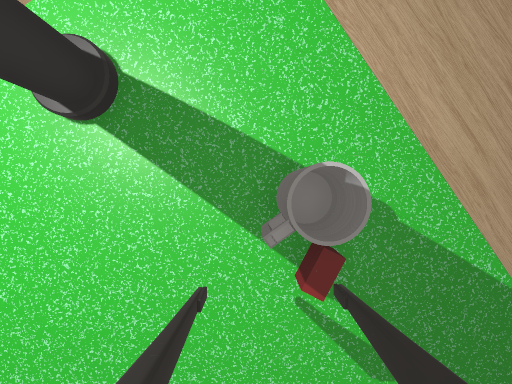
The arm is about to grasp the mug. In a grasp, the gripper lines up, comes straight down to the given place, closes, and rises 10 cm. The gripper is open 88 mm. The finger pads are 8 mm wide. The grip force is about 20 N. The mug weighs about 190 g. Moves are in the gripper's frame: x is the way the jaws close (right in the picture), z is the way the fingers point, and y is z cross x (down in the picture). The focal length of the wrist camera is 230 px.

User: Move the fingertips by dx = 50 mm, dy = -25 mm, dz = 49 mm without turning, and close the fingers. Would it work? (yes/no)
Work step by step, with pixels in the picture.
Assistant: Open fingertips: (273, 237) and (370, 235)
Their height above the table: 70 mm
Way in: a finger hits the mug at (273, 235).
Answer: no

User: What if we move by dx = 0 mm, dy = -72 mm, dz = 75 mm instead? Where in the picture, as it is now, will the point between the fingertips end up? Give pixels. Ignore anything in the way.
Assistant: (264, 186)

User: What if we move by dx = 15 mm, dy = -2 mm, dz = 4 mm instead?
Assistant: (290, 285)
